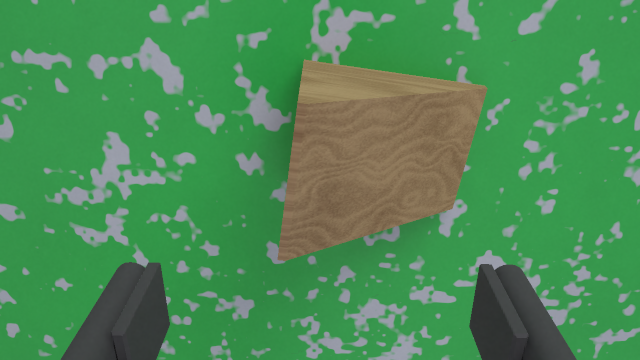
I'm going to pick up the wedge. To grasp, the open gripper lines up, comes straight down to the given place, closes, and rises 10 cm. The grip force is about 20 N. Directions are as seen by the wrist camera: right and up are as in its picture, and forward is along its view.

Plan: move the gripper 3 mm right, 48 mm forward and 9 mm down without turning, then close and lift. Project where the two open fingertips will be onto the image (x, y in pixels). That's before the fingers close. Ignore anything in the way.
[224, 286] and [433, 287]

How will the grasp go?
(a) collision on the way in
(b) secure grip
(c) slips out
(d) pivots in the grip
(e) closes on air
e

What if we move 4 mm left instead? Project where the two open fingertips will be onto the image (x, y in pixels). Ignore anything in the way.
[144, 293] and [452, 295]

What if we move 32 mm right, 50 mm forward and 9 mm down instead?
[322, 285] and [529, 287]

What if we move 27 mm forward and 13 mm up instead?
[198, 218] and [441, 219]

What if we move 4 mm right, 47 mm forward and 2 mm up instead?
[229, 251] and [439, 252]

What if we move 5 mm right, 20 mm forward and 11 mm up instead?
[211, 227] and [468, 229]
